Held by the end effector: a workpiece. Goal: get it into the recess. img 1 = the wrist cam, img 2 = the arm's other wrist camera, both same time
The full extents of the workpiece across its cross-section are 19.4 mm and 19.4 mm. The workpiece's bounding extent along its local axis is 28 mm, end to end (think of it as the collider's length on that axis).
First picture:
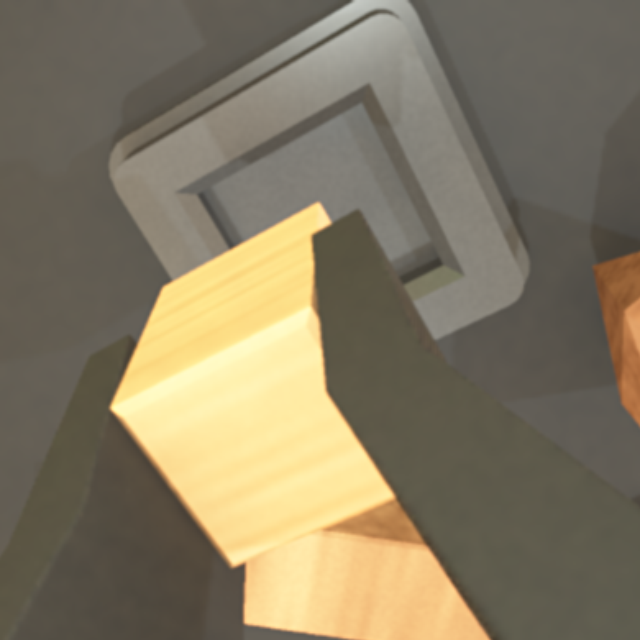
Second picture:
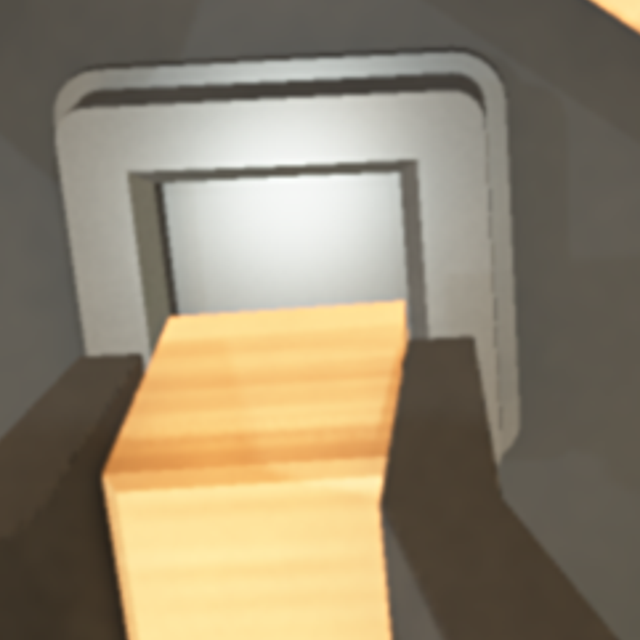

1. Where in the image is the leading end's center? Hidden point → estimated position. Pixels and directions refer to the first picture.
[285, 315]
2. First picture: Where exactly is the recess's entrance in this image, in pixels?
[321, 234]
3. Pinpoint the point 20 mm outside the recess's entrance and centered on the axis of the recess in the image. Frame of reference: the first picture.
[320, 288]
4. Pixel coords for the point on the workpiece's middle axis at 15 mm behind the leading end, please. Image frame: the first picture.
[276, 380]
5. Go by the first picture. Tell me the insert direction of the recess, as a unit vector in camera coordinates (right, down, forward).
[0.06, -0.45, 0.89]
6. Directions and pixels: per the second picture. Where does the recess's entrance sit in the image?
[283, 300]
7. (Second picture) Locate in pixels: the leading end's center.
[299, 411]
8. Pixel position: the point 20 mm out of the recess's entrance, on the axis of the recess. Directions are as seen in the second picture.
[254, 394]
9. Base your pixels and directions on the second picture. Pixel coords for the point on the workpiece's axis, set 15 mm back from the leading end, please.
[282, 501]
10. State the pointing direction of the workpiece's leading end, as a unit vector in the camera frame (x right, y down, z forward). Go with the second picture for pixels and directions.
[0.04, -0.30, 0.95]
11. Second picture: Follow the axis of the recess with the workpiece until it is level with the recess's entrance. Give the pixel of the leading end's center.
[327, 300]
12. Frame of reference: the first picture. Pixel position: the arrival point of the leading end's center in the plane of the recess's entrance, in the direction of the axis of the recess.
[291, 249]
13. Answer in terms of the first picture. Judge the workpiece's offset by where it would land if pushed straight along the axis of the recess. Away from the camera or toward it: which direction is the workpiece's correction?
Toward the camera.
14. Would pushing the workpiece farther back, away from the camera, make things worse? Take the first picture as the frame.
Yes
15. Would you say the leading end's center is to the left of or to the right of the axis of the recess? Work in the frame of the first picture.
Left
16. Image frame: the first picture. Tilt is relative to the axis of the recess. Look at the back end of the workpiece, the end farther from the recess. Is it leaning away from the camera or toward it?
Away
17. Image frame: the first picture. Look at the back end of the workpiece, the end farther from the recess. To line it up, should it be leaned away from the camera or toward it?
Toward it
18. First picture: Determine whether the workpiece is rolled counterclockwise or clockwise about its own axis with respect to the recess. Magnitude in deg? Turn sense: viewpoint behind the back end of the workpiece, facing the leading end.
Counterclockwise, 1°
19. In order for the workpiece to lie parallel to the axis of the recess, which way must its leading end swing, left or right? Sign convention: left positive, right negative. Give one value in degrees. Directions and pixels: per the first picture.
1
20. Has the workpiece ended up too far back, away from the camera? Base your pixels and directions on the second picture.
No
